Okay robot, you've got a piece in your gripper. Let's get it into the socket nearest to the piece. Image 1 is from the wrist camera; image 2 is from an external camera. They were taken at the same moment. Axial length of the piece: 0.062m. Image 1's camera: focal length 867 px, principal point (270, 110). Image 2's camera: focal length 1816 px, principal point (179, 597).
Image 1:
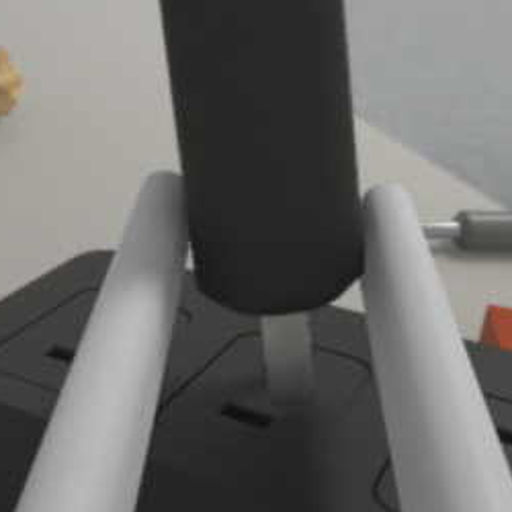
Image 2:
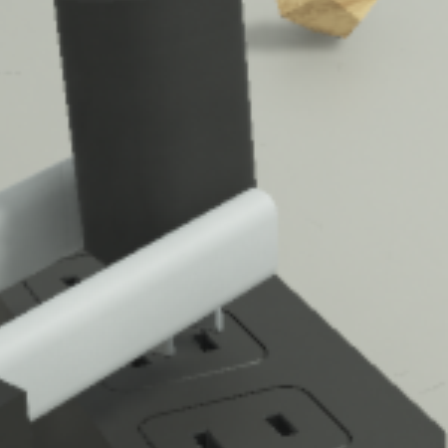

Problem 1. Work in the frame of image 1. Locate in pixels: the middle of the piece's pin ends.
(292, 378)
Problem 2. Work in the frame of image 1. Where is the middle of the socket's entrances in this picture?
(267, 392)
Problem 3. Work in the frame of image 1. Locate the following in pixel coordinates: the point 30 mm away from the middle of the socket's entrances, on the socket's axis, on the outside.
(267, 203)
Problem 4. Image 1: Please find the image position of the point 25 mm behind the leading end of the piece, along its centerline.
(275, 217)
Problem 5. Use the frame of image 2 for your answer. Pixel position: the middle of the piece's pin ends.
(182, 341)
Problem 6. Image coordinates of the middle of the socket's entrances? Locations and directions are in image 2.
(169, 348)
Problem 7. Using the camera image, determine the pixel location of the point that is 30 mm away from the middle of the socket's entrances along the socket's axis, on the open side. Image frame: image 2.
(158, 184)
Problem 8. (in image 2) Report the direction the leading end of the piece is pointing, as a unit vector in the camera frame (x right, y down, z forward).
[0.09, 0.88, 0.47]
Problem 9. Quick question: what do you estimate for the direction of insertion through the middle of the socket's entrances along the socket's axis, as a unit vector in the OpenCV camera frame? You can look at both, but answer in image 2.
[0.05, 0.82, 0.57]
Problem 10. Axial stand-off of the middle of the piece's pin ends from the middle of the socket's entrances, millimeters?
2.7 mm
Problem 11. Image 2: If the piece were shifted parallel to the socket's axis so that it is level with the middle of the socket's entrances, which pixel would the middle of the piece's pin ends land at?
(183, 355)
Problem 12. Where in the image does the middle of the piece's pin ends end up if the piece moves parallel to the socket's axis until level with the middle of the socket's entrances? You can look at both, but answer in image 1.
(292, 394)
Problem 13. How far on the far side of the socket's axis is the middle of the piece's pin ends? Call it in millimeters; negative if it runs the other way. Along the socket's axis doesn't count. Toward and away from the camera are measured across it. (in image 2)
-3.0
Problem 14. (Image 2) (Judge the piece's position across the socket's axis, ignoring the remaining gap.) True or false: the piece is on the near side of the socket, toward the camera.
True
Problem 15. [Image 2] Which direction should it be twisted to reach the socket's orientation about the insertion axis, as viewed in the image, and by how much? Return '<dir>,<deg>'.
clockwise,28
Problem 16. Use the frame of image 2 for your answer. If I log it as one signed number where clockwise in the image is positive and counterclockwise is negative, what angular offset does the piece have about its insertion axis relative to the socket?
-28°
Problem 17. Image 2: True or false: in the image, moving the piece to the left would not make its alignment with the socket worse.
True
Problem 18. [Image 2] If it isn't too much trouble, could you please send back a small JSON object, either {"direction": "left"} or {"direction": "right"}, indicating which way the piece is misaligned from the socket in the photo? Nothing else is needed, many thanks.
{"direction": "right"}
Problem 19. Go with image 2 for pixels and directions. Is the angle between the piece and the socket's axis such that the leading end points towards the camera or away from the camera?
towards
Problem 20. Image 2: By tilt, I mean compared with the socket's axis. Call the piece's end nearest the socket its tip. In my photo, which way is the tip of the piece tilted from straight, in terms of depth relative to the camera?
Toward the camera
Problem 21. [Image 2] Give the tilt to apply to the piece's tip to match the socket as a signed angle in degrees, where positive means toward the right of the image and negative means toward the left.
-2°
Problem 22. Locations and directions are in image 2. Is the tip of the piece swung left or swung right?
It's swung right.
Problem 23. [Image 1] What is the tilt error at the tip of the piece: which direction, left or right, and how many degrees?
Right, 6°
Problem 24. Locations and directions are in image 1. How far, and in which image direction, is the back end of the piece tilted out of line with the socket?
6° to the left
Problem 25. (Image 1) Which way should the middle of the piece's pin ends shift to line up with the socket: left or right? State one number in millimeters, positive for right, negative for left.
-3.7
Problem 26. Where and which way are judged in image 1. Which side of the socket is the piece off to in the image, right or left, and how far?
Right, 3.7 mm
